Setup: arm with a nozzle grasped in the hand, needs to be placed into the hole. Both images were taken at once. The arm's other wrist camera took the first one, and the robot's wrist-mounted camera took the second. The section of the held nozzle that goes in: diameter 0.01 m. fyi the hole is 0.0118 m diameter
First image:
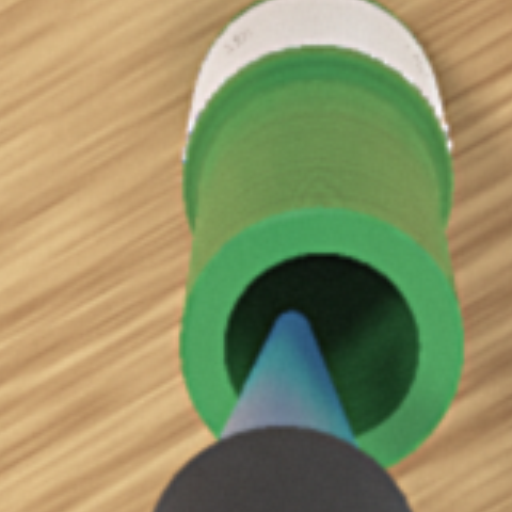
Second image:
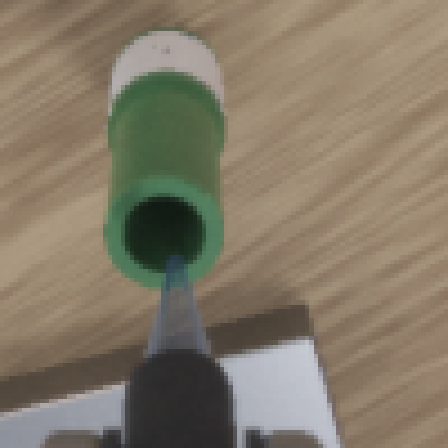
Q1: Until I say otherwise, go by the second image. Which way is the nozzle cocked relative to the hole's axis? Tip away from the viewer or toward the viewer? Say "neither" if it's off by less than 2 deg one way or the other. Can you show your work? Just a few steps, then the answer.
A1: If it were straight, the nozzle would be seen about 21° from end-on
It's seen about 21° from end-on
Its back end leans 21 - 21 = 0°
Answer: neither

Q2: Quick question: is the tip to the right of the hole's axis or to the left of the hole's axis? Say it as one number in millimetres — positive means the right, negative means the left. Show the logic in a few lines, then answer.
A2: Tip at (176, 261), hole at (164, 234)
Gap along the axis ≈ 4.7 mm
Pushed straight in, it lands at (176, 249)
Its miss has a component of 12.9 px to the right
Scale that way ≈ 7.07 px/mm
Offset = 12.9 / 7.07 = 1.8 mm
Answer: 1.8

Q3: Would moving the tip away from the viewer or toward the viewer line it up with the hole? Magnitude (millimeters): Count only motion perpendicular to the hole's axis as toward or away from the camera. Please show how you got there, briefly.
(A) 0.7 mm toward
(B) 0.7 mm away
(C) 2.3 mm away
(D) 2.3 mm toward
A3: The second image: tip at (176, 261), hole at (164, 234)
The first image: tip at (291, 329), hole at (321, 348)
Let g be the gap along the axis, d the offset away from the second image's camera, and s the offset to the right in the second image
s ≈ 1.8 mm
In the second image it looks 3.8 mm out along the axis: 0.35 g + 0.94 d - 0.01 s = 3.8
In the first image it looks -1.2 mm out along the axis: 0.24 g - 0.97 d - 0.05 s = -1.2
Solving: g = 4.7 mm, d = 2.3 mm
Answer: D
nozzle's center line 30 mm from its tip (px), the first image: (286, 473)
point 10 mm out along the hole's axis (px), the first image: (322, 391)
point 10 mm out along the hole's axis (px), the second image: (163, 259)
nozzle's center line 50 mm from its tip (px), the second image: (179, 422)
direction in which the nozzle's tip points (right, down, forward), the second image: [-0.01, -0.27, 0.96]
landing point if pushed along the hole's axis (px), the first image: (292, 310)

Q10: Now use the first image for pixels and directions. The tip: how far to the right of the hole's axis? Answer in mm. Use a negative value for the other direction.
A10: -1.8
